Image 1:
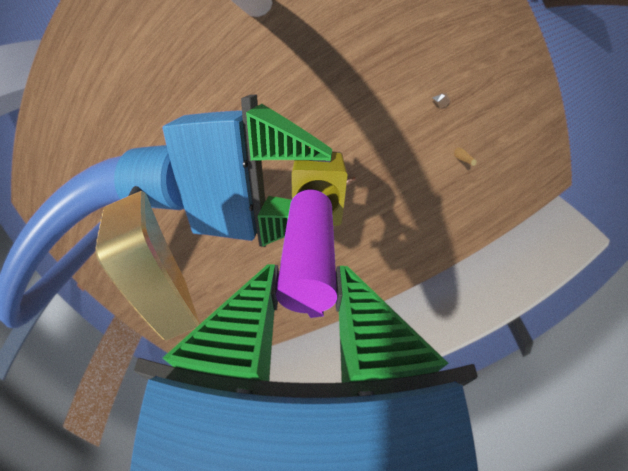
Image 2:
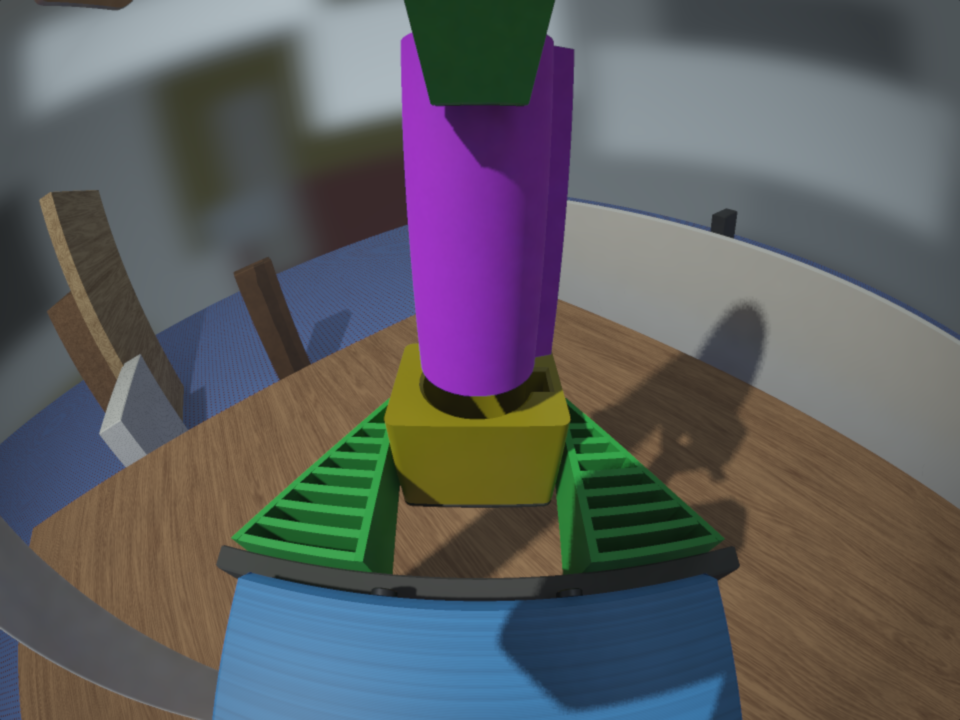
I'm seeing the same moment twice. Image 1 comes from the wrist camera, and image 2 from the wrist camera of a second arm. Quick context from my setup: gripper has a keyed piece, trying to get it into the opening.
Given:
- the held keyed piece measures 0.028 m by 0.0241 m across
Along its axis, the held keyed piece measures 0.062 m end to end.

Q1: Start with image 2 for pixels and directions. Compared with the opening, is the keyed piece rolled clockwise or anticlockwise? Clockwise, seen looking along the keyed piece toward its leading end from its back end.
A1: Anticlockwise
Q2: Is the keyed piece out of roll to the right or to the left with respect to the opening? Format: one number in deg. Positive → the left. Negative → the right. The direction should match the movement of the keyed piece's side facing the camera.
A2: -17.5
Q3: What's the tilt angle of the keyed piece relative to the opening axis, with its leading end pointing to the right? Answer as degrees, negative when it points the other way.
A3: 0.0
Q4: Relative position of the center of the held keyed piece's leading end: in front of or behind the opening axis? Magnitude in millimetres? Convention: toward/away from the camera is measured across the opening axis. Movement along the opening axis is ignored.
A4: In front, 4.3 mm
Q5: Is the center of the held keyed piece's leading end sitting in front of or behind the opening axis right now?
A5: In front
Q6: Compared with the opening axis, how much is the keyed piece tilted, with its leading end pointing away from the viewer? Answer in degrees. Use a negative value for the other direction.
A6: 0.7
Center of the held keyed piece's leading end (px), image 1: (311, 207)
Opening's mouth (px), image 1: (318, 199)
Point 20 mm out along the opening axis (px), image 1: (318, 219)
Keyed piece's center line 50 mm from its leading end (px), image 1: (307, 275)
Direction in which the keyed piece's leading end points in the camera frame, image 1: [0.02, -0.66, 0.75]
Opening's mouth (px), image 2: (477, 379)
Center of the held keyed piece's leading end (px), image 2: (477, 359)
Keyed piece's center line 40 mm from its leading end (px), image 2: (477, 163)
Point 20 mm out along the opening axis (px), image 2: (477, 302)
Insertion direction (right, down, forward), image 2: [0.00, 0.82, 0.57]
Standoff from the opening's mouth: 8.7 mm
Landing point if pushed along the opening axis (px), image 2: (477, 390)
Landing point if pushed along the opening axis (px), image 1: (311, 199)
